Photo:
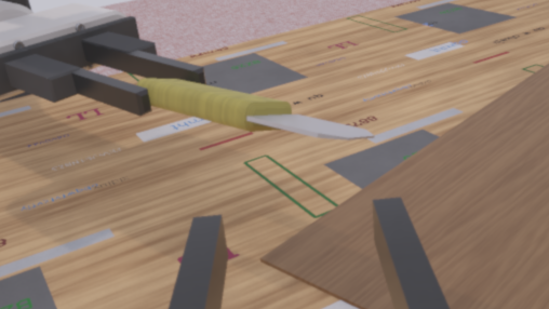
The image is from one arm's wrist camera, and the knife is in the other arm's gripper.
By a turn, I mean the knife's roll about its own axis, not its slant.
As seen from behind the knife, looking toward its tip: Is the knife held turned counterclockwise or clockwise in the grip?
counterclockwise
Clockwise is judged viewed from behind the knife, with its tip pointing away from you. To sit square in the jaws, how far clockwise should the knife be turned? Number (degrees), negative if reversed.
18
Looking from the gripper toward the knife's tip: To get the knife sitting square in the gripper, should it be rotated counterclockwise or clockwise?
clockwise
